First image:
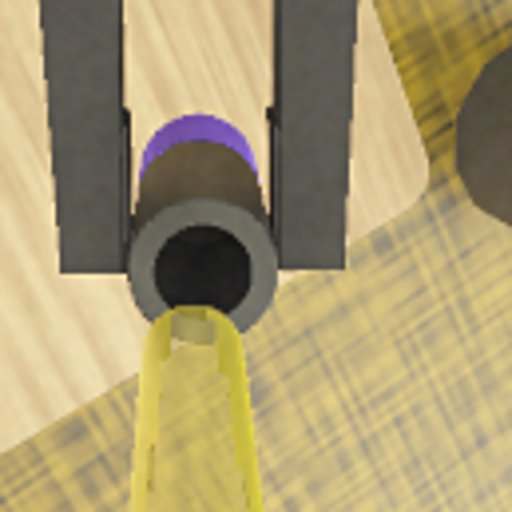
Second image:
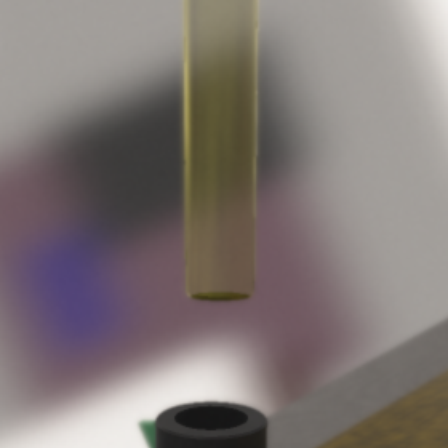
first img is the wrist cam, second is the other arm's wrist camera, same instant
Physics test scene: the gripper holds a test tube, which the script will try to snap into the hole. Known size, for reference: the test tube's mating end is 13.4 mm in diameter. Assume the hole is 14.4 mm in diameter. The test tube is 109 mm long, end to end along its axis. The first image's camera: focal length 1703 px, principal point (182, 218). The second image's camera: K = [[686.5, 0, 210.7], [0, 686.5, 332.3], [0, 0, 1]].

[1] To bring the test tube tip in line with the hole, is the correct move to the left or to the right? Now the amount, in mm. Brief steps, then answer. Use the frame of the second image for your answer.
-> Leading end at (220, 296), hole at (211, 417)
Gap along the axis ≈ 23.0 mm
Pushed straight in, it lands at (219, 409)
Its miss has a component of 8.5 px to the right
Scale that way ≈ 5.05 px/mm
Offset = 8.5 / 5.05 = 1.7 mm
Answer: 1.7 mm left
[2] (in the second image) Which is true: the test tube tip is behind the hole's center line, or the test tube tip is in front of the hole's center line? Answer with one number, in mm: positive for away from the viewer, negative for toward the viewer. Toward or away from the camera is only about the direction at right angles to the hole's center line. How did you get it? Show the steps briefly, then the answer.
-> The second image: leading end at (220, 296), hole at (211, 417)
The first image: leading end at (192, 352), hole at (203, 272)
Let g be the gap along the axis, d the offset away from the second image's camera, and s the offset to the right in the second image
s ≈ 1.7 mm
In the second image it looks 23.3 mm out along the axis: 0.95 g + 0.32 d = 23.3
In the first image it looks 10.3 mm out along the axis: 0.25 g + 0.97 d - 0.04 s = 10.3
Solving: g = 22.9 mm, d = 4.8 mm
Answer: 4.8
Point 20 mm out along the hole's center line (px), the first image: (204, 309)
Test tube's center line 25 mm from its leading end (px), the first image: (194, 414)
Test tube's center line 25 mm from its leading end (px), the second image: (220, 164)
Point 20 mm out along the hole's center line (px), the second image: (211, 316)
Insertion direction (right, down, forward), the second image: [0.00, 0.98, 0.21]
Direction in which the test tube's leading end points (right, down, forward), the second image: [0.00, 0.98, 0.21]
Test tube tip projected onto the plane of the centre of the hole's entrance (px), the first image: (191, 305)
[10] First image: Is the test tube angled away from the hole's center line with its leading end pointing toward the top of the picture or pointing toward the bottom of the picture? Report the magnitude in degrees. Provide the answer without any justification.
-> 0°
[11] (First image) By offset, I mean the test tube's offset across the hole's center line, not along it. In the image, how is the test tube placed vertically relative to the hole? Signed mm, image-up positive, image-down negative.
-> -4.9 mm
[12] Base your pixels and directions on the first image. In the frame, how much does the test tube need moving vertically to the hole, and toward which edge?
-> 4.9 mm, toward the top edge
